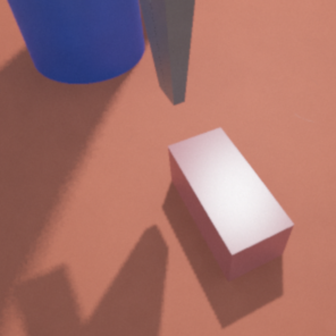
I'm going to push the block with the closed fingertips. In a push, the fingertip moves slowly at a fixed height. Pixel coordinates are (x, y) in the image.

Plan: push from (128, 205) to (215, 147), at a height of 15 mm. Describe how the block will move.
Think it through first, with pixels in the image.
In the image, it goes mostly right.
The center of mass is at (224, 199).
The push's line passes above the center of mass.
Pushing right, above the center of mass, turns it clockwise.
Answer: It slides, and turns clockwise by about 40° (seen from above).
